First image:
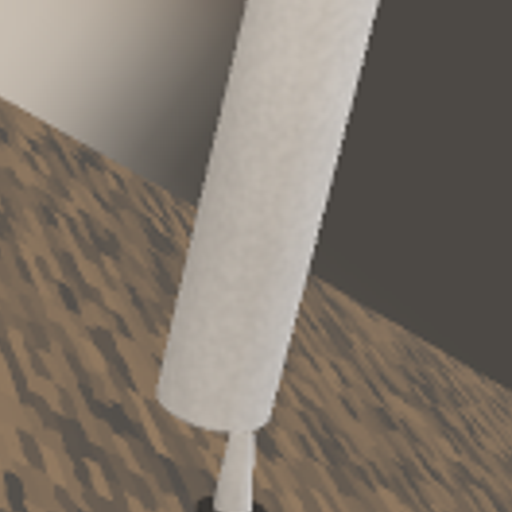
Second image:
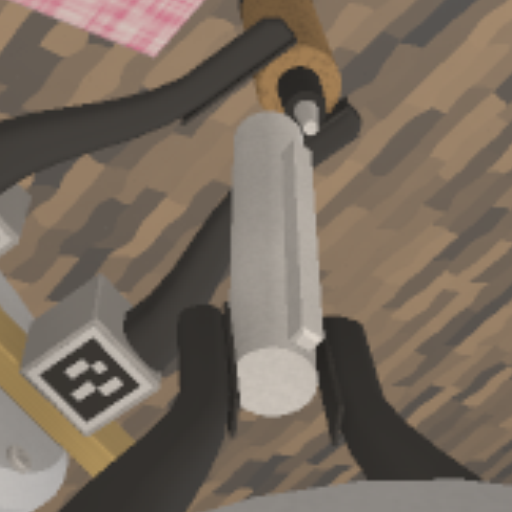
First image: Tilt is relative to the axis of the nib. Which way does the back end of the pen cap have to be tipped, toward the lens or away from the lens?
Away from the lens
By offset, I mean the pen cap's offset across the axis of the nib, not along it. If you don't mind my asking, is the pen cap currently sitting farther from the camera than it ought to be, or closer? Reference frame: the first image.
closer
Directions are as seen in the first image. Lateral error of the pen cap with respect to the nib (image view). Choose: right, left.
Left
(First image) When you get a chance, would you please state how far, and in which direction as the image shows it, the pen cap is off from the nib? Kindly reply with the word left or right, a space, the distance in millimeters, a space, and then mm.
left 2.8 mm
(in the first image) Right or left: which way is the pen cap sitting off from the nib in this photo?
left
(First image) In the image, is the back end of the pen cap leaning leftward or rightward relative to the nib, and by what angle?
Rightward, 5.6°
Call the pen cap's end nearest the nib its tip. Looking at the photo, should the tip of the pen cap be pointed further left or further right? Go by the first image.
It should be pointed further right.
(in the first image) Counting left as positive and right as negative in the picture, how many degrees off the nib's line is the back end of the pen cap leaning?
-5.6°
